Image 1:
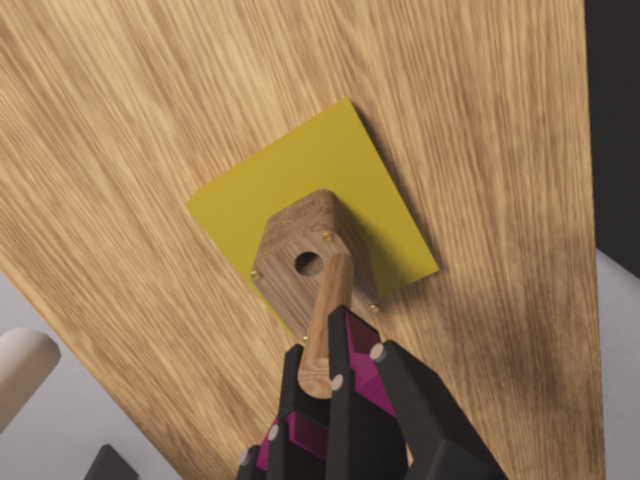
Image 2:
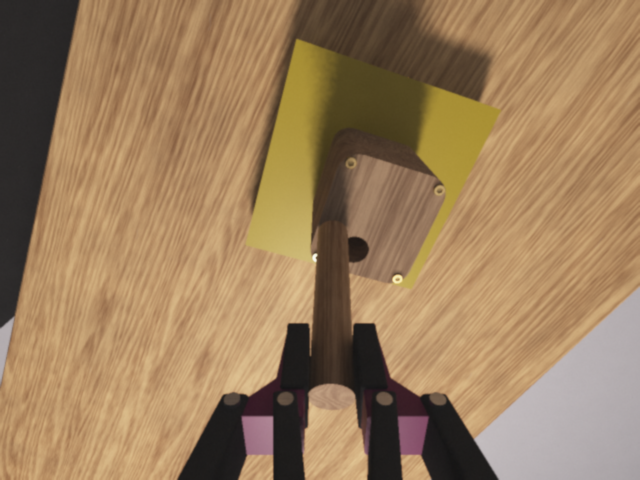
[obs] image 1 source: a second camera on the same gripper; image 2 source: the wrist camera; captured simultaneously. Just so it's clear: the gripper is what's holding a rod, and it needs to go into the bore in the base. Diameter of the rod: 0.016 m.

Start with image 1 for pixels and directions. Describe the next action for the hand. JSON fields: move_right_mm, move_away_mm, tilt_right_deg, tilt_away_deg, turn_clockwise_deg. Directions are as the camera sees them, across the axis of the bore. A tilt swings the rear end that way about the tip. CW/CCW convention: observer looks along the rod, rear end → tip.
{"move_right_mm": -17.3, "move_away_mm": 0.4, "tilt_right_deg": 6, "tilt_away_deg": 8, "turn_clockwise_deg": 0}
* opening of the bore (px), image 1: x=308, y=264
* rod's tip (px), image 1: x=339, y=266
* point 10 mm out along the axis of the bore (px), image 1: x=308, y=273
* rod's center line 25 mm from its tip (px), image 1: x=336, y=285
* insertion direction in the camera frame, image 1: [0.00, -0.45, 0.89]
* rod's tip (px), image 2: x=332, y=232
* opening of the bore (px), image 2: x=353, y=249
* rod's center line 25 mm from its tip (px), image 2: x=332, y=263
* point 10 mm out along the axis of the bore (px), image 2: x=355, y=258
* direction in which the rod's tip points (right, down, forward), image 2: [0.03, -0.60, 0.80]
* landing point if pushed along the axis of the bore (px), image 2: x=332, y=229
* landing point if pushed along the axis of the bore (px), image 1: x=339, y=263
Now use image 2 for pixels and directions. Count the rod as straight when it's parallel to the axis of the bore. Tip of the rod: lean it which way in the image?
Left
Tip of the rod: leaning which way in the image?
Right
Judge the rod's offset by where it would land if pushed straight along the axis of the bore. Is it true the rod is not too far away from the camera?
Yes
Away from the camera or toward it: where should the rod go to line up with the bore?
Away from it
